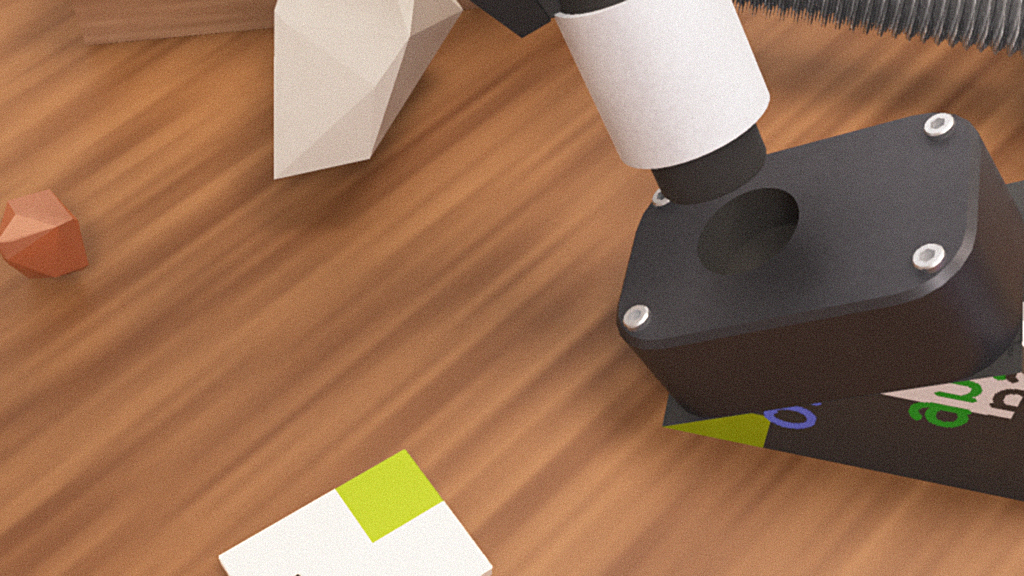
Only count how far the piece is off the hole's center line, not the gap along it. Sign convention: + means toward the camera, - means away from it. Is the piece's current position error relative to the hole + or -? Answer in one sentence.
The error is -.
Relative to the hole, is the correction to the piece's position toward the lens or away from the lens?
Toward the lens
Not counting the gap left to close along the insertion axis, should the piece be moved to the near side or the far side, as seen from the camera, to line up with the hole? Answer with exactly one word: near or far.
near
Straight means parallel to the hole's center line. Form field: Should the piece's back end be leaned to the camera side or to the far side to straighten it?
The back end should be leaned 11.5° to the camera side.
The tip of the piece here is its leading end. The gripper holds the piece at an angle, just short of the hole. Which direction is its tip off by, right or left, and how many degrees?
Left, 10.5 degrees
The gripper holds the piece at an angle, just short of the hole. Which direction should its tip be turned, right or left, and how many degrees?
Right, 10.5 degrees
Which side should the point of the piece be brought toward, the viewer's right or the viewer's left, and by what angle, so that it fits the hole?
The viewer's right, 10.5°
